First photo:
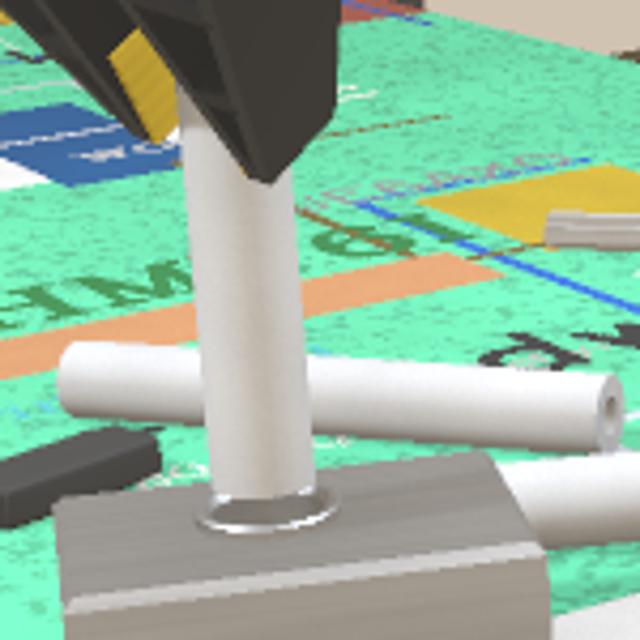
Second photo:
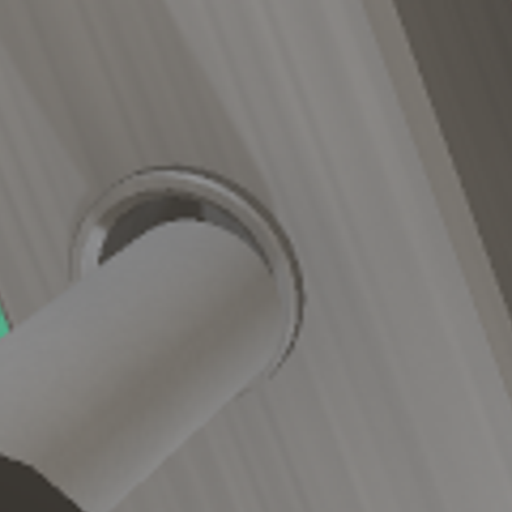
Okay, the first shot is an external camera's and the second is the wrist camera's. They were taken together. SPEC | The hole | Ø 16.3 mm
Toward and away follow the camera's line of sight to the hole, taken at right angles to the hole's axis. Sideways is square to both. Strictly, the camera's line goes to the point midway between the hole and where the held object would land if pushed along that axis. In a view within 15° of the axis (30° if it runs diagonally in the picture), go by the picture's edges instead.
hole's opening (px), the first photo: (267, 503)
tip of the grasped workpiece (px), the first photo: (263, 482)
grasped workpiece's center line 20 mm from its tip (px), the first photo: (252, 348)
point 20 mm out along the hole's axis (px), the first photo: (256, 371)
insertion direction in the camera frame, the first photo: [0.04, 0.96, 0.27]
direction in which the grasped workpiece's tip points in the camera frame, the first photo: [0.04, 0.96, 0.27]
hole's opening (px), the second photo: (177, 291)
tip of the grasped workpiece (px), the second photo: (197, 306)
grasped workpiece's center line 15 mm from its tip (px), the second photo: (115, 373)
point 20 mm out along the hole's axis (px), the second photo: (67, 378)
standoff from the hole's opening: 4.7 mm
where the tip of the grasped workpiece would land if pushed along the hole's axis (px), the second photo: (220, 286)
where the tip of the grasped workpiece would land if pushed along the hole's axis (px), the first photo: (266, 512)
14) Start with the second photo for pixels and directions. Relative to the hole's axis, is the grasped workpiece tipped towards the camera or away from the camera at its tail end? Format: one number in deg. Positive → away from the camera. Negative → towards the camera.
0
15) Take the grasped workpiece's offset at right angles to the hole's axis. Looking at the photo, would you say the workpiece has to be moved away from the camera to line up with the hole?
Yes
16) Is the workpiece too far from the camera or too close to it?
Too close to the camera, by 3.6 mm.
